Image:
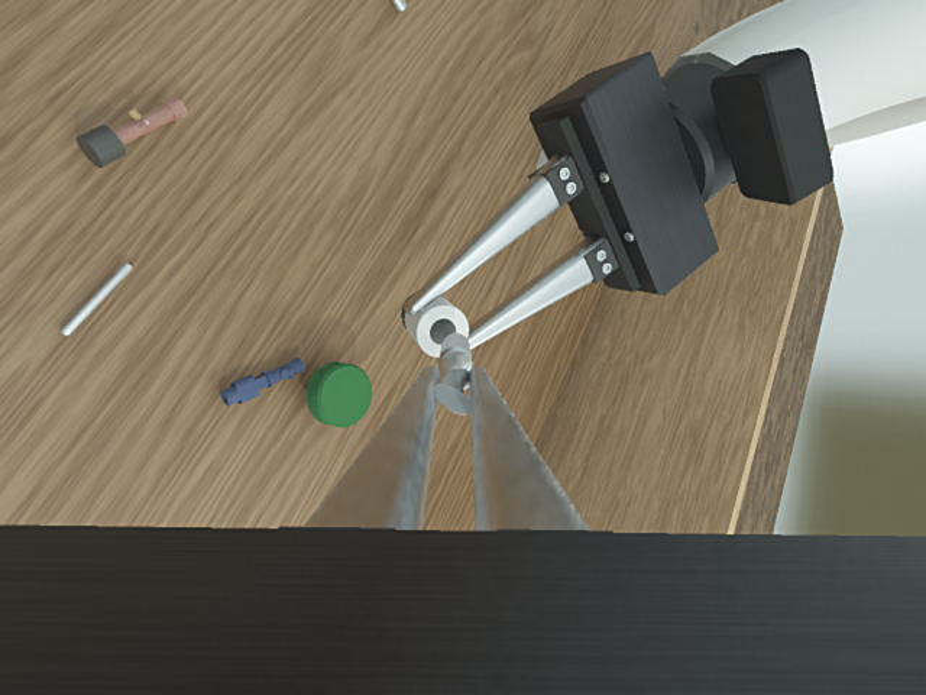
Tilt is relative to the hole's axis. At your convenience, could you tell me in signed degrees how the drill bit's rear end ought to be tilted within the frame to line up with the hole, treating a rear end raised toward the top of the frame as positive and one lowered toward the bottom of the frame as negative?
-10°

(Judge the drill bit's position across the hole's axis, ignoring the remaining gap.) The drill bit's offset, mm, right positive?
2.5 mm

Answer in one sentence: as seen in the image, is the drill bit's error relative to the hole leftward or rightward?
Its error is rightward.

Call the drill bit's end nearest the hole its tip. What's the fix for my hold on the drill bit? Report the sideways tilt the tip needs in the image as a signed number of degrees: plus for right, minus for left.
-17°

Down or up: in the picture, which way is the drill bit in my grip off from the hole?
down
